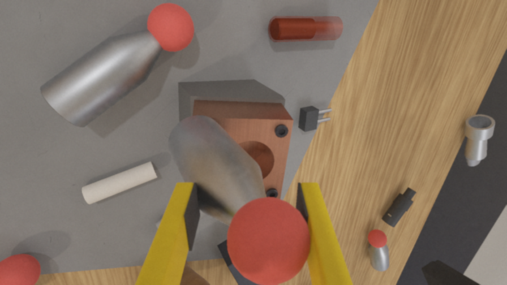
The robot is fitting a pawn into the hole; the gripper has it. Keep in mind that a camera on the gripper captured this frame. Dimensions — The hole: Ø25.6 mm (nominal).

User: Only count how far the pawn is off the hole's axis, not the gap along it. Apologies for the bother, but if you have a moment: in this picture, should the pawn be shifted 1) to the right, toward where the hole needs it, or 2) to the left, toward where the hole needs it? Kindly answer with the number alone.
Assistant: 1

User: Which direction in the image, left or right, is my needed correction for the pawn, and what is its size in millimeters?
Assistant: Right, 24.0 mm

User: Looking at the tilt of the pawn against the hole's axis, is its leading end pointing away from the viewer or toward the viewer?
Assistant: toward

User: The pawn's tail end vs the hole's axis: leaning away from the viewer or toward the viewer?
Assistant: away

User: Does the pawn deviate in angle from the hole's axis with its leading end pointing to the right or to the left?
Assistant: left

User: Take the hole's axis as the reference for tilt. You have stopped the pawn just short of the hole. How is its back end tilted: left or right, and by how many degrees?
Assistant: Right, 19°

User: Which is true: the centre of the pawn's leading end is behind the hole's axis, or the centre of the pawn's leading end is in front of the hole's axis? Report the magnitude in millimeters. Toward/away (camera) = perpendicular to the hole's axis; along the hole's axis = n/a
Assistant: 18.6 mm in front

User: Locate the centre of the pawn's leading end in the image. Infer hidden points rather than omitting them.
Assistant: x=196, y=141

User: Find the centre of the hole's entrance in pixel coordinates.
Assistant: x=249, y=163

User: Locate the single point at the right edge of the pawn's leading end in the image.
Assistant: x=220, y=134

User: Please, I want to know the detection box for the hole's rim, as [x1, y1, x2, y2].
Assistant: [224, 140, 274, 183]

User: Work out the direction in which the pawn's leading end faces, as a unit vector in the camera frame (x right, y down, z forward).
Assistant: [-0.46, -0.42, 0.78]

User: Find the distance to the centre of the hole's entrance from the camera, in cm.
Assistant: 14.3 cm

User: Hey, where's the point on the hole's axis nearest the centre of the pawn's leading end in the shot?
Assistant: x=251, y=168

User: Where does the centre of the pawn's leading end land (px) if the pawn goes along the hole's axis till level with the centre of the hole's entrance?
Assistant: x=196, y=136
